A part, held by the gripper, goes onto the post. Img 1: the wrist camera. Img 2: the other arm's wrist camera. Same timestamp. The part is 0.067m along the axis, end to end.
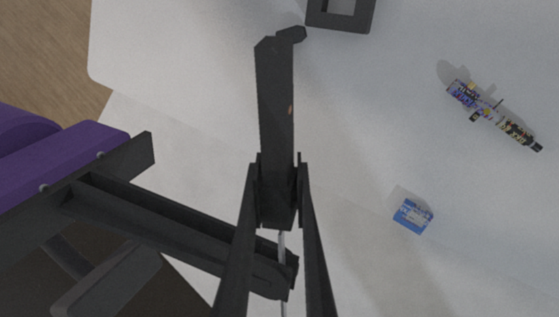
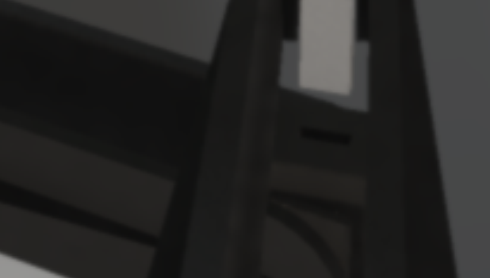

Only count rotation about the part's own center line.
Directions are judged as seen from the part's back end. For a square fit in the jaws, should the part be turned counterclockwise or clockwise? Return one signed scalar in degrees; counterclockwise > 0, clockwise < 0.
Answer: 11
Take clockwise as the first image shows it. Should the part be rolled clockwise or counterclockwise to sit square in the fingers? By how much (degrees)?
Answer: Counterclockwise, 11°
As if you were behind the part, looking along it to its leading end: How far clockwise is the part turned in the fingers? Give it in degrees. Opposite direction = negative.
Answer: 11
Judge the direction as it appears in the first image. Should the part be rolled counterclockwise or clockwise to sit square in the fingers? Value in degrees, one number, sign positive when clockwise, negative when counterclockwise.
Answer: -11
